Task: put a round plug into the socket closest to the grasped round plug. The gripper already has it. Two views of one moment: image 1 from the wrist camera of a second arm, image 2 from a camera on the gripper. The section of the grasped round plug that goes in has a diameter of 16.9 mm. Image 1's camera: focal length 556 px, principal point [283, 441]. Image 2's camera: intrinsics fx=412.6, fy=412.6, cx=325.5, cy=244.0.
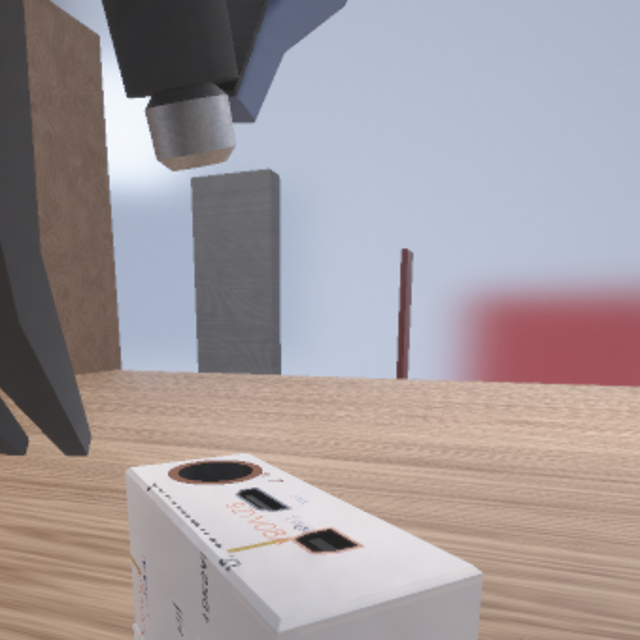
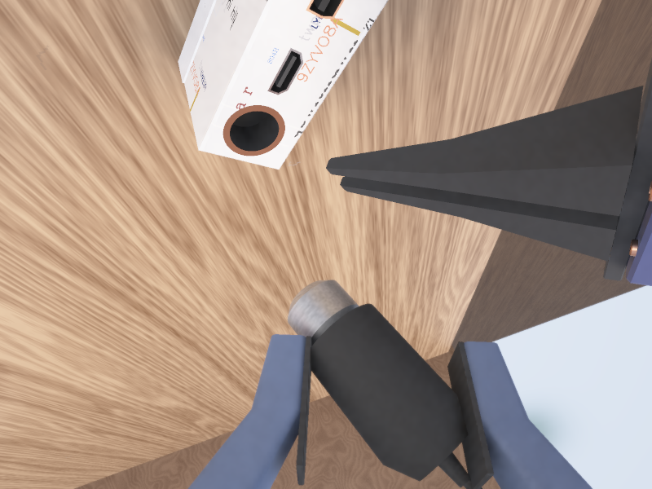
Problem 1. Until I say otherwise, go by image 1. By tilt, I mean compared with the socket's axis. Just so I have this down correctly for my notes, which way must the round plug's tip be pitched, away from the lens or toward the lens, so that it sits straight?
Toward
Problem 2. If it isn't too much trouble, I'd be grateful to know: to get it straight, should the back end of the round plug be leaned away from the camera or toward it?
Away
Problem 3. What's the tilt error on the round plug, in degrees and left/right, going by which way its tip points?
11.1° right
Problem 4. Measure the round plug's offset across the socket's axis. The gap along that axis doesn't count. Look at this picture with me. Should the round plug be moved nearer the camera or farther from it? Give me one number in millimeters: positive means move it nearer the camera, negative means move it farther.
+1 mm
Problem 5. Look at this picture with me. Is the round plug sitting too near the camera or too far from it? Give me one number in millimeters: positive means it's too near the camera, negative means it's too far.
-1 mm
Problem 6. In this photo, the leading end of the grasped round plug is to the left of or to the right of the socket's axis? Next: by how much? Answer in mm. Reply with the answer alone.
left, 1 mm
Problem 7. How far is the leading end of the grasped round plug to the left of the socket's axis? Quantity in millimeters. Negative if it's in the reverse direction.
1
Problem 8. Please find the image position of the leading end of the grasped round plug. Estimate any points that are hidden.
[199, 165]
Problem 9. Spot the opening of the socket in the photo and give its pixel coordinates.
[215, 471]
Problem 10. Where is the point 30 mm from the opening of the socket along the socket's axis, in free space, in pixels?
[211, 341]
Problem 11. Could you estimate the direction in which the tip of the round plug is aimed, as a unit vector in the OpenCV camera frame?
[0.16, 0.85, 0.50]
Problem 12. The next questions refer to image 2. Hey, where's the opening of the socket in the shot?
[254, 132]
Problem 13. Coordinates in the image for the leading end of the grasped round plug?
[307, 296]
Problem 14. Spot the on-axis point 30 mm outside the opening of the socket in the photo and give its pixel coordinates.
[275, 194]
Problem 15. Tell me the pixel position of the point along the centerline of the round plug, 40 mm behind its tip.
[413, 421]
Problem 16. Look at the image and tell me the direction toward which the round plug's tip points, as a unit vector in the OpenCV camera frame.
[-0.62, -0.65, 0.45]
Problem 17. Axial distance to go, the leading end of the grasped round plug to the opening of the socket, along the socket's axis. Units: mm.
66 mm
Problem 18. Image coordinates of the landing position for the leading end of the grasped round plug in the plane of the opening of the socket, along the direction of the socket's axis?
[255, 135]
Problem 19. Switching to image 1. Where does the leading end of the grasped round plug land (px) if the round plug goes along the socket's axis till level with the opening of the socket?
[209, 470]
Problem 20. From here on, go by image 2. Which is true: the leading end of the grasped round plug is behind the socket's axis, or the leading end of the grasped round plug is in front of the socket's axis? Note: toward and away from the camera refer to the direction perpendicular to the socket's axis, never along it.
behind
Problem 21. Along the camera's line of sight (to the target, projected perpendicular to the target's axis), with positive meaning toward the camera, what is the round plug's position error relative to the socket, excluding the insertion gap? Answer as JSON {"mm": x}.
{"mm": -2}
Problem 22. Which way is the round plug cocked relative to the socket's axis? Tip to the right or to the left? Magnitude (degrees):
left, 20.2°
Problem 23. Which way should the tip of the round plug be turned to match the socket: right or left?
Right
